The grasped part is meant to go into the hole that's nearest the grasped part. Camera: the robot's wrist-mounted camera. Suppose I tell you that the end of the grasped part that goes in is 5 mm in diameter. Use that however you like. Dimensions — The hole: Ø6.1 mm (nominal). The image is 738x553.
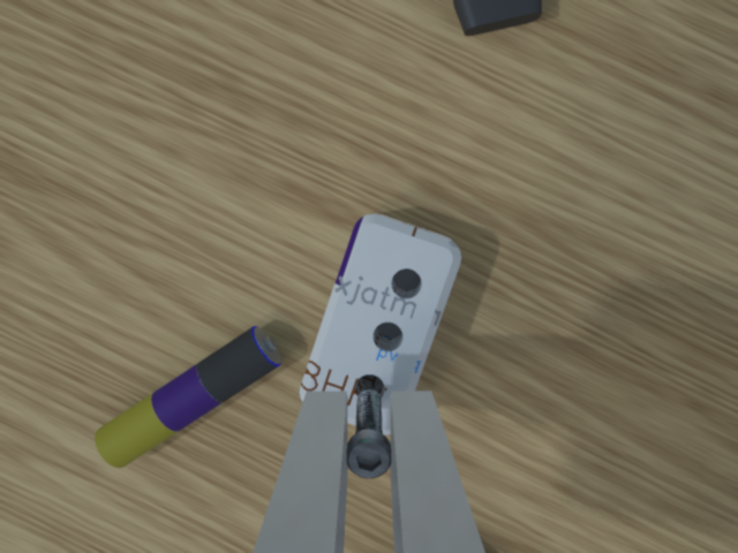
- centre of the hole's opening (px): (369, 388)
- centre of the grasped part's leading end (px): (369, 400)
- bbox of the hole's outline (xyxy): [355, 374, 384, 403]
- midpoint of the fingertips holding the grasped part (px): (369, 429)
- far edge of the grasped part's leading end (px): (366, 411)
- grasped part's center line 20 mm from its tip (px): (369, 453)
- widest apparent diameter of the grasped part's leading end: 24 px
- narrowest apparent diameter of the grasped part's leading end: 22 px
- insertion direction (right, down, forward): [0.07, -0.11, 0.99]
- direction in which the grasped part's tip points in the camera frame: [0.00, -0.27, 0.96]
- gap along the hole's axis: 2.5 mm
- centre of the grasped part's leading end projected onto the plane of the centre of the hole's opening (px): (369, 396)

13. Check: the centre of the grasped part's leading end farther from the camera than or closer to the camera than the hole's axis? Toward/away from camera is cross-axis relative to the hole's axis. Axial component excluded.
farther

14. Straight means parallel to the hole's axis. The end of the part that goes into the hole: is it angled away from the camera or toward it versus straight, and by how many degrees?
Toward the camera, 8°

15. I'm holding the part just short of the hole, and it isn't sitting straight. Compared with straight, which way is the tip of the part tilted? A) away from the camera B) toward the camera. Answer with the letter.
B

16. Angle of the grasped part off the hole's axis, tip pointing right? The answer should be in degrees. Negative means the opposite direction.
-6

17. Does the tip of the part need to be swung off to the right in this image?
Yes.
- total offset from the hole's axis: 1.7 mm
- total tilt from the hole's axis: 10 degrees
